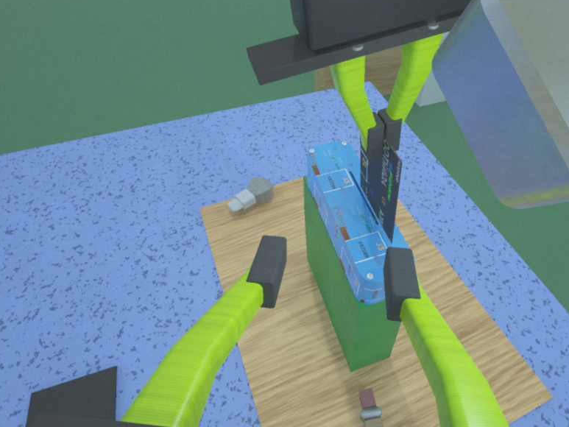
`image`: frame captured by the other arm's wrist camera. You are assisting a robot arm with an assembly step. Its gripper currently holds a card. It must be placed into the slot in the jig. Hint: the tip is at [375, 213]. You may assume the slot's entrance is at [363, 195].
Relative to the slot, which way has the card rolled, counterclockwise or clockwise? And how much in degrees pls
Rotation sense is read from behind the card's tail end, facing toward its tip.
0 deg

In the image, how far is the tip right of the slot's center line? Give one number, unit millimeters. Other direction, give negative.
+11.5

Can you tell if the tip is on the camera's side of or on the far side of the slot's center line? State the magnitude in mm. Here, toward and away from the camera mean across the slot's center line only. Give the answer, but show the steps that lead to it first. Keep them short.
Tip at [375, 213], slot at [363, 195]
Gap along the axis ≈ 2.9 mm
Pushed straight in, it lands at [374, 215]
Its miss has a component of 17.0 px towards the camera
Scale that way ≈ 1.05 px/mm
Offset = 17.0 / 1.05 = 16.2 mm
Final answer: 16.2 mm to the camera's side

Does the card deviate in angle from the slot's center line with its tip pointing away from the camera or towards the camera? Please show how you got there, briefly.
If it were straight, the card would be seen about 37° from end-on
It's seen about 33° from end-on
Its tail end leans 37 - 33 = 4° towards the camera, so its tip points away from the camera
Final answer: Away

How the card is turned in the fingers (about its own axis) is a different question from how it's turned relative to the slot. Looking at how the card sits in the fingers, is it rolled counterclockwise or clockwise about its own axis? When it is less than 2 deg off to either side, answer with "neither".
neither

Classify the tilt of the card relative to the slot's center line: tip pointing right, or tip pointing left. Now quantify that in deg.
6 deg right
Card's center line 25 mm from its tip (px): [376, 193]
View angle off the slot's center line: 39 deg
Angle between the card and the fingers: 0 deg
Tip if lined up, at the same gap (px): [363, 193]
